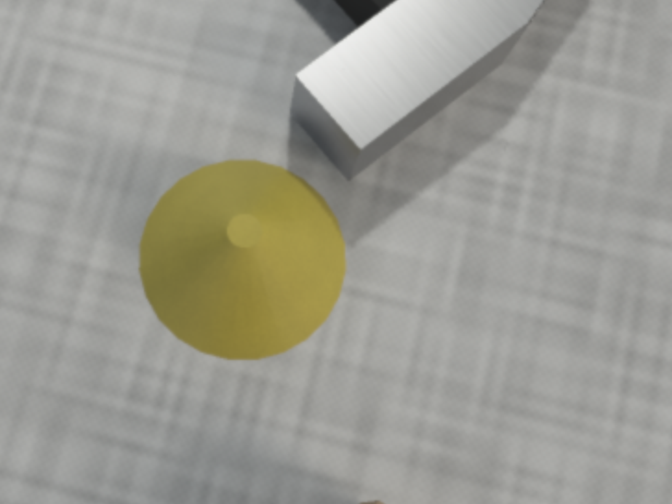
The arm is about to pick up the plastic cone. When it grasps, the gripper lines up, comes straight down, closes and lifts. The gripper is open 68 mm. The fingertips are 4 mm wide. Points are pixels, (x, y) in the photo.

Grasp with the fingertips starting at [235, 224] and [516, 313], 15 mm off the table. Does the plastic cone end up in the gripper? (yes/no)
no
